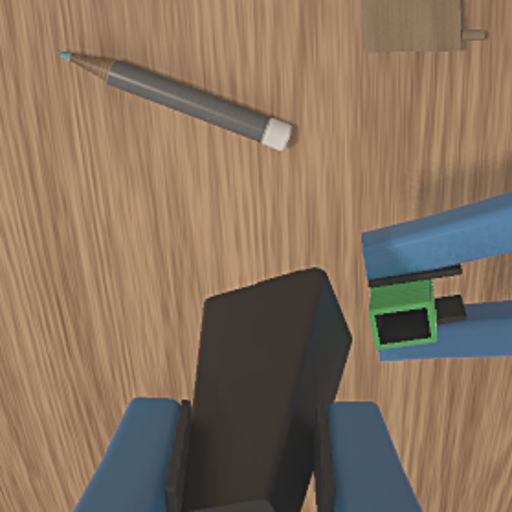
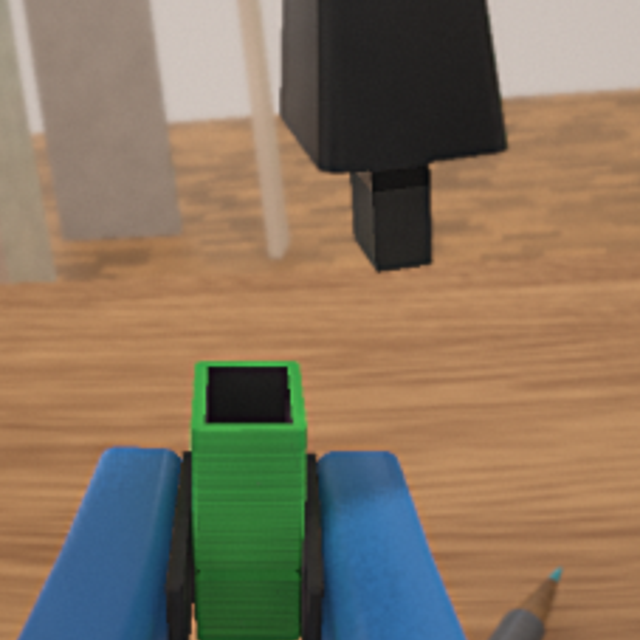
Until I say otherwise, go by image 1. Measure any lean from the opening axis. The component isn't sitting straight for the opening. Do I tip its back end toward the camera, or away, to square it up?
Toward

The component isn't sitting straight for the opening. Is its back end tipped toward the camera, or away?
Away

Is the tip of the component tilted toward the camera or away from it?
toward

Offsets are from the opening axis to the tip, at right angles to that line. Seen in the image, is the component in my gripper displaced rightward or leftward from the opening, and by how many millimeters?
Leftward, 31 mm

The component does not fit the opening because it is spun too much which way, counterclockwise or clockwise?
counterclockwise

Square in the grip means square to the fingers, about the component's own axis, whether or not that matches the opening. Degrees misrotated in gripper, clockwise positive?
-23°

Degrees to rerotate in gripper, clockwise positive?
+23°

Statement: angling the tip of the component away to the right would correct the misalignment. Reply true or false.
true

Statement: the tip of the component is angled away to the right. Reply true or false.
false

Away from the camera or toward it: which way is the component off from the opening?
toward

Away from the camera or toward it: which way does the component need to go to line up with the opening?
away
